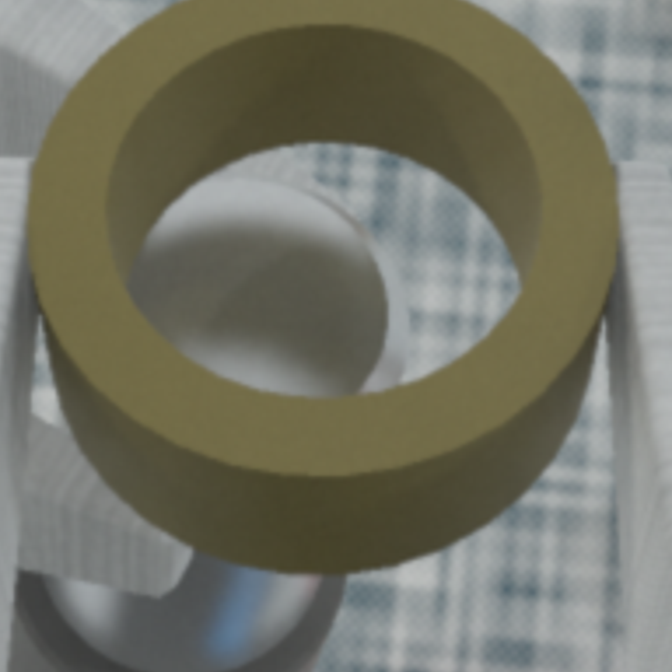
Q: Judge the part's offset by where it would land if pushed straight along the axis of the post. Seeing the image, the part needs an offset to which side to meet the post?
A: The left
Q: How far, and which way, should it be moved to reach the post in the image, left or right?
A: 5.4 mm left
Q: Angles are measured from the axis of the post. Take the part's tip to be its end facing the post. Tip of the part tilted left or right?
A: Right
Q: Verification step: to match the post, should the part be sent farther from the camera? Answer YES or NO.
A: YES
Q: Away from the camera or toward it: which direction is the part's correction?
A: Away from the camera.
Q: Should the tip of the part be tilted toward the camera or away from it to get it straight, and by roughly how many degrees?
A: Toward the camera, 3°
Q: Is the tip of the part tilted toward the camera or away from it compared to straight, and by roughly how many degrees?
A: Away from the camera, 3°
